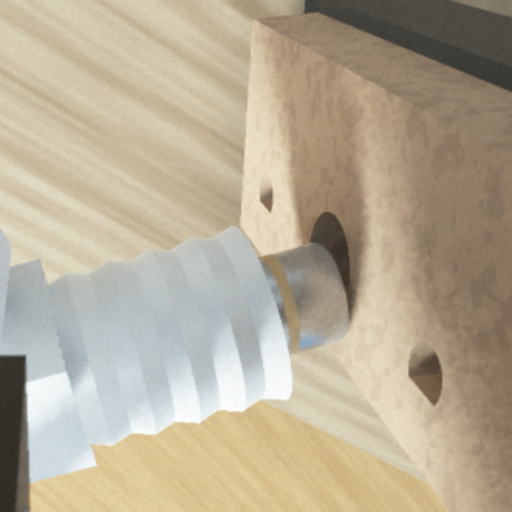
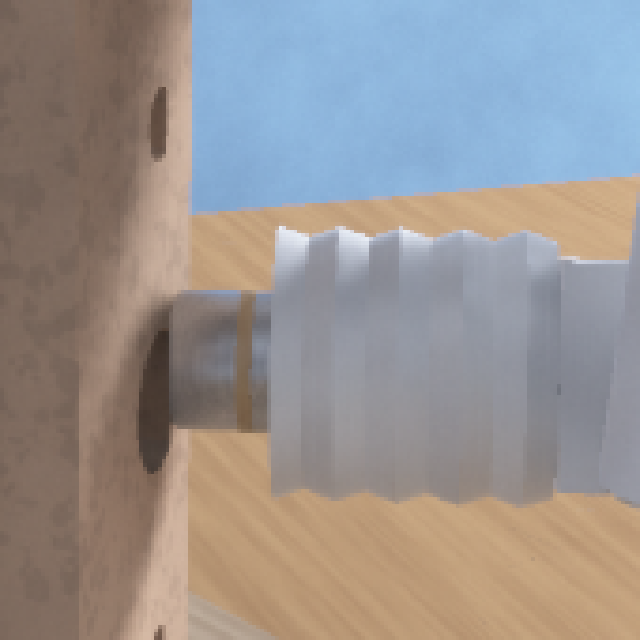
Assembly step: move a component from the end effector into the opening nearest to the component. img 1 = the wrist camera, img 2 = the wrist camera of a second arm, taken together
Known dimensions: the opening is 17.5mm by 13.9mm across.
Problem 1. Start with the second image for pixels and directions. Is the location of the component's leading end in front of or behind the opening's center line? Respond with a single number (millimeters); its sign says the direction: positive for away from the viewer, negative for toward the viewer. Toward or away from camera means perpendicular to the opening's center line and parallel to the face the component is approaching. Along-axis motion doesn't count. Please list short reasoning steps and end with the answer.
The second image: tip at (175, 359), opening at (159, 400)
The first image: tip at (328, 291), opening at (328, 265)
Let g be the gap along the axis, d the offset away from the second image's camera, and s the offset downward in the second image
s ≈ -5.1 mm
In the second image it looks 1.4 mm out along the axis: 0.96 g + 0.27 d = 1.4
In the first image it looks 4.2 mm across the axis (down is positive): 0.68 d - 0.73 s = 4.2
Solving: g = 1.3 mm, d = 0.7 mm
Final answer: +0.7

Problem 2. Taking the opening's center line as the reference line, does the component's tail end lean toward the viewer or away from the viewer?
away

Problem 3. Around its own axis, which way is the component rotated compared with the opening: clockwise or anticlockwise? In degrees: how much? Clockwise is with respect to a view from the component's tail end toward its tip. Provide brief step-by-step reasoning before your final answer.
Across its tip, its midline runs from (174, 425) to (177, 293)
Matched to the opening, that would run from (176, 421) to (175, 296)
So it's rolled about 16° clockwise
Final answer: 16 degrees clockwise

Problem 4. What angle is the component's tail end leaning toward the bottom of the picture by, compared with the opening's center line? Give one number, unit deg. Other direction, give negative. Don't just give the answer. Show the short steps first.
Tip at (175, 359)
30 mm back along its center line: (433, 367)
If it were straight, that would be at (428, 385)
The difference has a component of 19.6 px toward the top of the picture
At about 8.66 px/mm, that's 19.6 / 8.66 = 2.3 mm
Its tail end leans asin(2.3 / 30) = 4° that way, so its tip points toward the bottom of the picture
Final answer: -4
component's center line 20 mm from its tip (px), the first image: (208, 324)
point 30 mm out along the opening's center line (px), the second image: (411, 428)
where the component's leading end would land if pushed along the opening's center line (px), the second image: (165, 358)
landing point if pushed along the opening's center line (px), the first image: (336, 290)

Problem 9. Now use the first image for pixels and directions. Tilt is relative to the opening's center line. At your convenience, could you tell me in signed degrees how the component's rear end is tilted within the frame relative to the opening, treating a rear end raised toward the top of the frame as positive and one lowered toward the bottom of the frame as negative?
-9°

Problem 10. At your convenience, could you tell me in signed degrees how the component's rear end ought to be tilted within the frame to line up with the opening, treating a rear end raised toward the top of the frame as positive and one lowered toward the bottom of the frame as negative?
+9°
